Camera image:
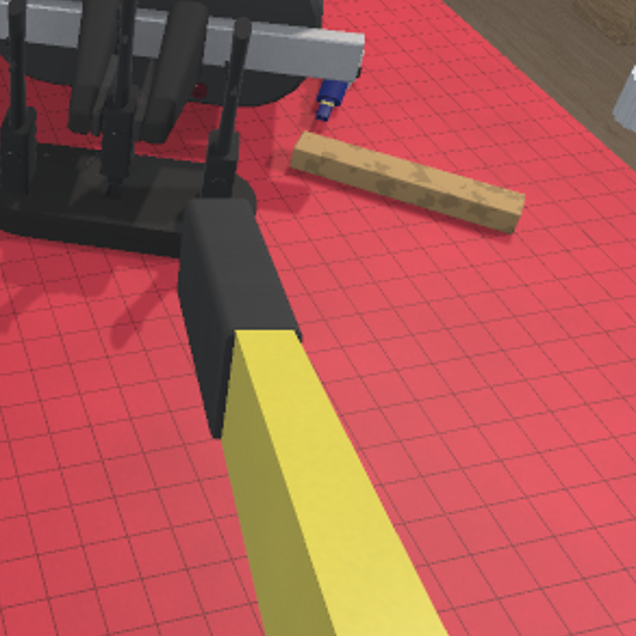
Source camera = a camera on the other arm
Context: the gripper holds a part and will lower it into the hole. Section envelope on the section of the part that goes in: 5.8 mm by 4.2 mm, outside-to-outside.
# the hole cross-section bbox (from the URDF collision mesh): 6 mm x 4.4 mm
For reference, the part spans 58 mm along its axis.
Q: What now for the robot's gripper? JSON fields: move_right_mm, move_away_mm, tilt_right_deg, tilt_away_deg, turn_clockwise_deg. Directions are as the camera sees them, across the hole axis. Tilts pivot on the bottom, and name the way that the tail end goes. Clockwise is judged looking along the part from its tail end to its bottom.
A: {"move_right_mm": 0.0, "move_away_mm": 0.0, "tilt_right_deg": 0, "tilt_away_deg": 0, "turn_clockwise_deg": 0}
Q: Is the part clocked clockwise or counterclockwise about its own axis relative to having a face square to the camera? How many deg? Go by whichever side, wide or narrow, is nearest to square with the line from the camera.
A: Can't tell exactly from this view: probably between 33° clockwise and 4° counterclockwise. A closer look or another angle would help.
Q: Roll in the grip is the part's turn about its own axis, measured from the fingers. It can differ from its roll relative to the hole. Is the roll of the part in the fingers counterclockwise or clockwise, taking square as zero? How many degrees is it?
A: Hard to tell from this view: probably between 26° clockwise and 11° counterclockwise. I'd look again from closer, or from another side.
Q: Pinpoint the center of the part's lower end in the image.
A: (116, 177)
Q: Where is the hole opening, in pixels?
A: (114, 191)
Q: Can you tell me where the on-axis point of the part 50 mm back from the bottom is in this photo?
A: (129, 5)
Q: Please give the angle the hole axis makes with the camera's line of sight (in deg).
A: 51°
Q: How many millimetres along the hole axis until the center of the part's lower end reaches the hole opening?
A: 4.8 mm
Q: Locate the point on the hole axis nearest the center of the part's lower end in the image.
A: (115, 177)
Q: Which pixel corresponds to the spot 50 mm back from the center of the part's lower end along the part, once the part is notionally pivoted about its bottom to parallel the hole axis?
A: (128, 5)
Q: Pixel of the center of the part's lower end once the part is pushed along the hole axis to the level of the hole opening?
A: (115, 191)
